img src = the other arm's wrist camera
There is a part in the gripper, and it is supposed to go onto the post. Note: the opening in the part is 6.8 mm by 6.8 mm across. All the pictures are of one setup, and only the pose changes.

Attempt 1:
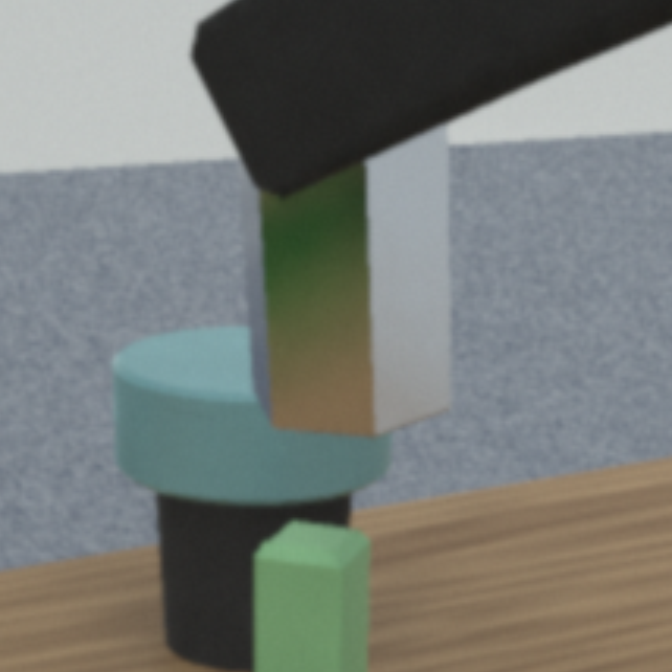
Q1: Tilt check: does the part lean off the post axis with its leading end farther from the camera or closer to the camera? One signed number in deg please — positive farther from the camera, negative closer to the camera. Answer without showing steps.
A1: 5

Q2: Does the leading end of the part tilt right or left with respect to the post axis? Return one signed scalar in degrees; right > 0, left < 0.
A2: 3
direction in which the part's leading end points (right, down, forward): [0.01, 0.87, 0.49]

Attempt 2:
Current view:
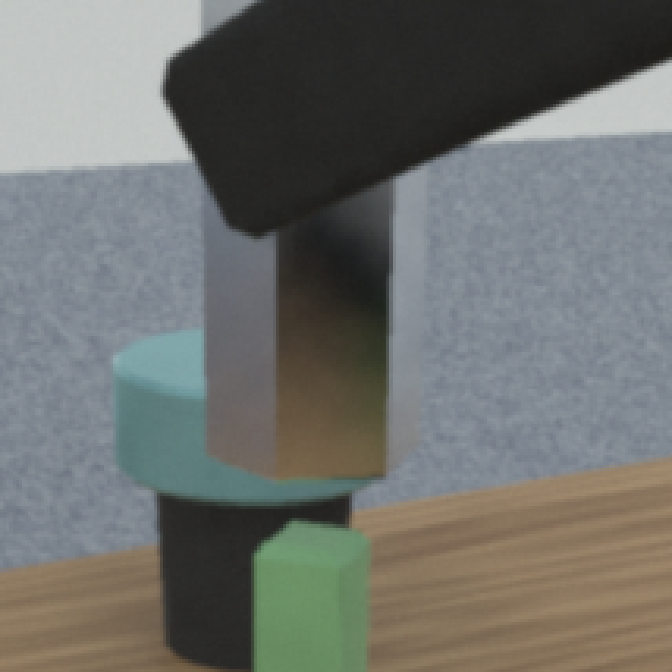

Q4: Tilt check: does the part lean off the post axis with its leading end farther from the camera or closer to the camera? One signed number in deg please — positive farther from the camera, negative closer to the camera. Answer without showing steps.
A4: 0

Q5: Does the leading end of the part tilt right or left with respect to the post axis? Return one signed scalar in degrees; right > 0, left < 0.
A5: 0
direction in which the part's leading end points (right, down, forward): [-0.04, 0.91, 0.41]

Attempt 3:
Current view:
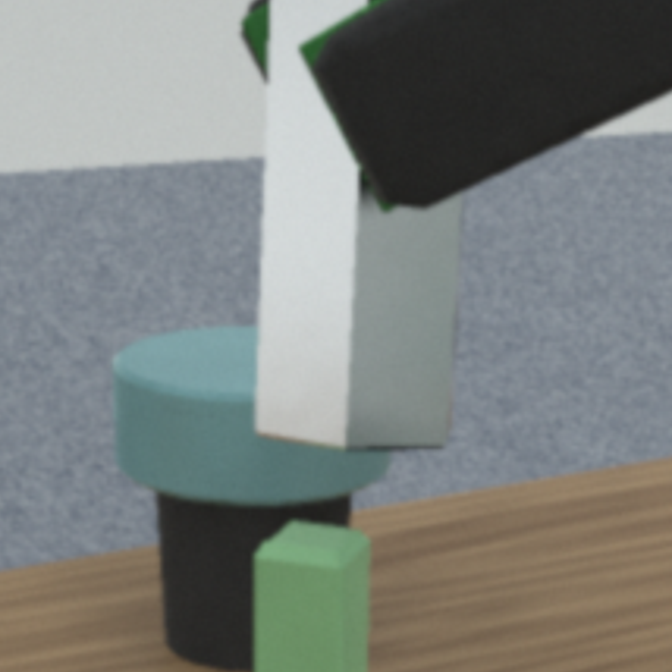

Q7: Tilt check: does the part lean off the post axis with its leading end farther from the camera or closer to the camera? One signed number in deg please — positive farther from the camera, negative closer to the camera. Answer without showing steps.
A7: -7

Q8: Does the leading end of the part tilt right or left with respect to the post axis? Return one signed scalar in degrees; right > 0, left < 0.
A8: -2
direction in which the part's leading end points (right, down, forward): [-0.06, 0.96, 0.29]

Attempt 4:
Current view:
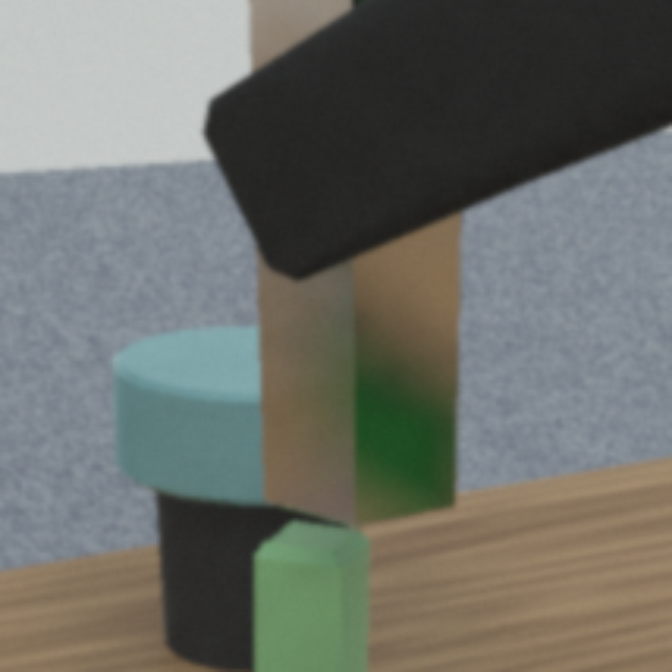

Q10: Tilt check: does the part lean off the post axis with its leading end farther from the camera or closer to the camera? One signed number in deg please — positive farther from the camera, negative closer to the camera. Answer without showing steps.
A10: 5

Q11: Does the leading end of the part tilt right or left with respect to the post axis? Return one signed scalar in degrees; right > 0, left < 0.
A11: 1
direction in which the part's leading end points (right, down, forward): [-0.02, 0.87, 0.49]

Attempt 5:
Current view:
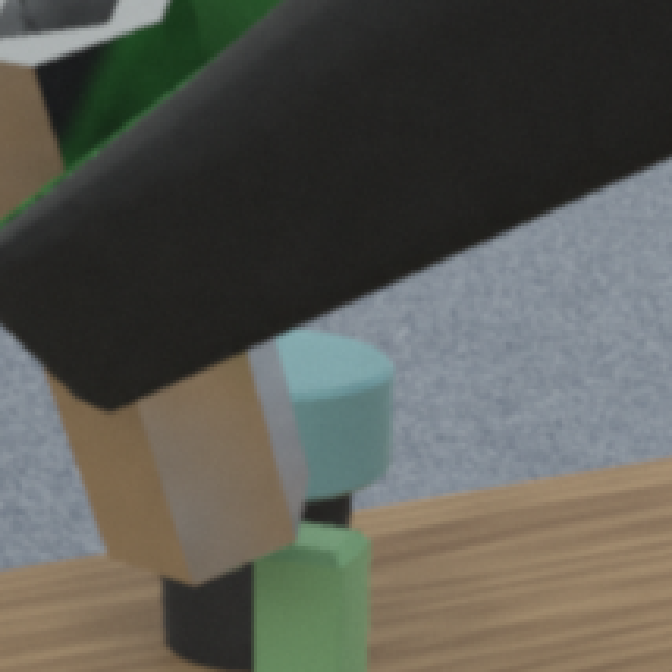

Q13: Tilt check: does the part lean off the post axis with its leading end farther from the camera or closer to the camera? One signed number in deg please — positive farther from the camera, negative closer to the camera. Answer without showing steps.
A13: 18

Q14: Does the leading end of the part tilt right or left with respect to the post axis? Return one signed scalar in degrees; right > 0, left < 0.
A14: 12
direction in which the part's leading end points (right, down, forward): [0.15, 0.72, 0.68]

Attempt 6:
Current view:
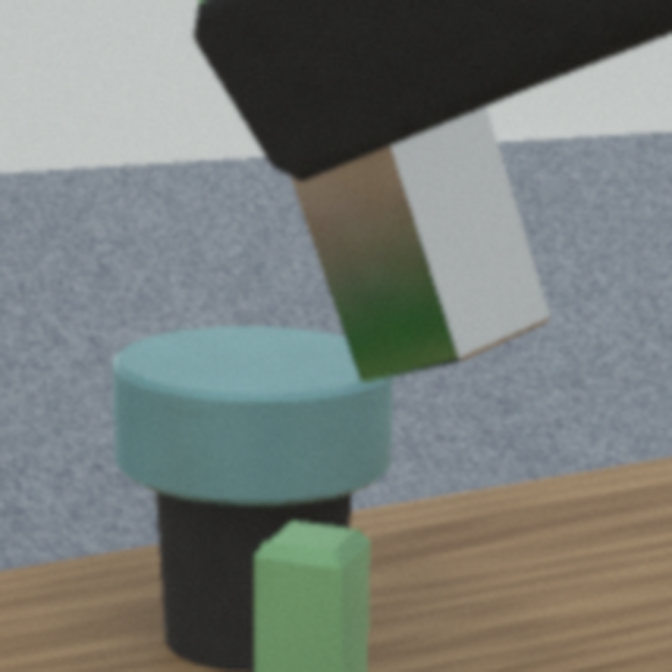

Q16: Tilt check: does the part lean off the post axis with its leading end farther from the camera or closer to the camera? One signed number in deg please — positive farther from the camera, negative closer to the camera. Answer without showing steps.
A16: -5

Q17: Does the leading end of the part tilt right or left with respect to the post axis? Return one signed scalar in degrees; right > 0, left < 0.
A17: 20
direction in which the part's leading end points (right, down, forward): [0.31, 0.89, 0.33]

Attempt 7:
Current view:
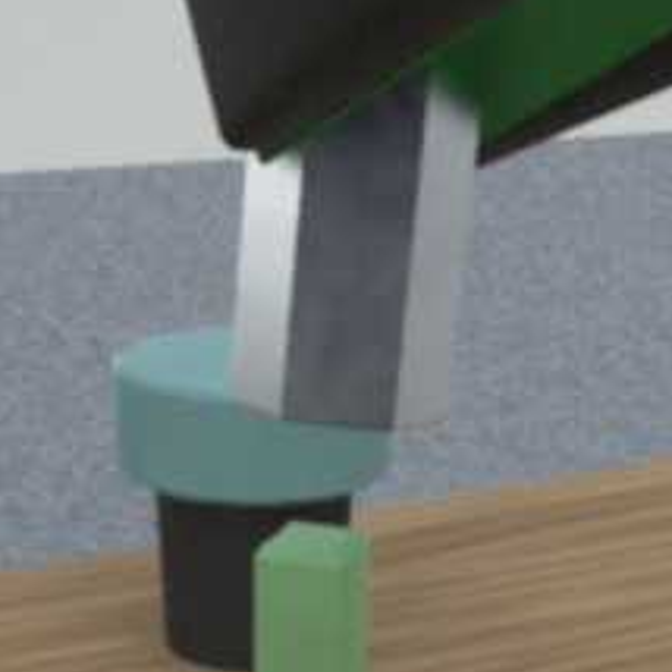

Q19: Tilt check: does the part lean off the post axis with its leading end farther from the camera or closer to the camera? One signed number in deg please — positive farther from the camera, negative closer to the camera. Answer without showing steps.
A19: -6

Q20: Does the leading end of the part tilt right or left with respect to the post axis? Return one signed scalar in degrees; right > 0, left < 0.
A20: -5
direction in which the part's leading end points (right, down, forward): [-0.11, 0.95, 0.30]

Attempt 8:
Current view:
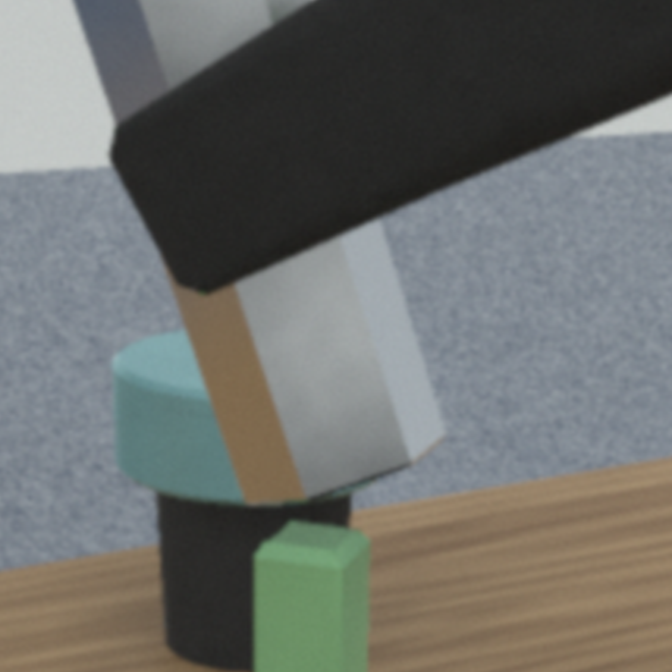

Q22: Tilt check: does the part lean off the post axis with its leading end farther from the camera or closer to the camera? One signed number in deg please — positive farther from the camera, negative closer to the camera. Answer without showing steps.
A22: -8

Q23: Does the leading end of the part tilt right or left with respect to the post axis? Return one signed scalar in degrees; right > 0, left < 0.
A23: 19
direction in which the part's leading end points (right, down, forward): [0.29, 0.91, 0.29]
